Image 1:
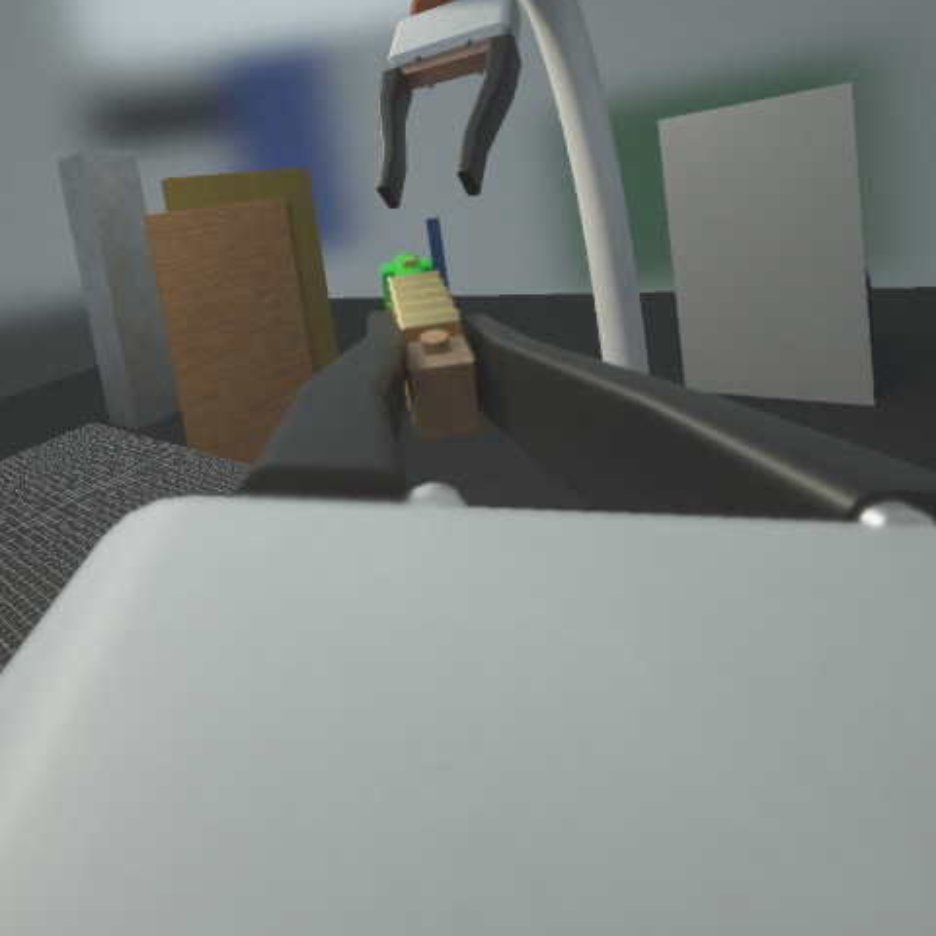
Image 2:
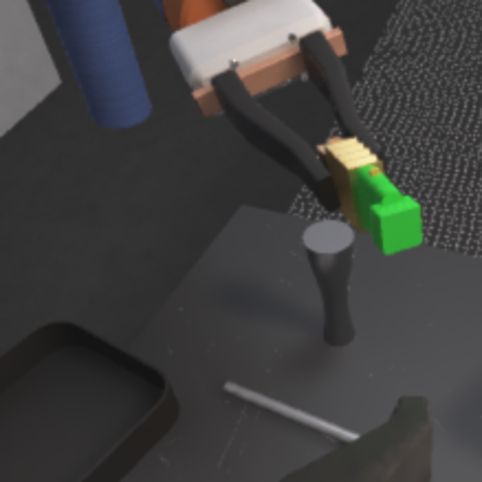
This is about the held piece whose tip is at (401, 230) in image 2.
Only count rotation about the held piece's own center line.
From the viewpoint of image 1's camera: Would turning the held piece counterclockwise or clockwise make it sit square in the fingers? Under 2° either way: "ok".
clockwise
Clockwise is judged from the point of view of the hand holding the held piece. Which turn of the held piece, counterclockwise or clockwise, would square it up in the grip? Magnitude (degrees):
clockwise, 11°
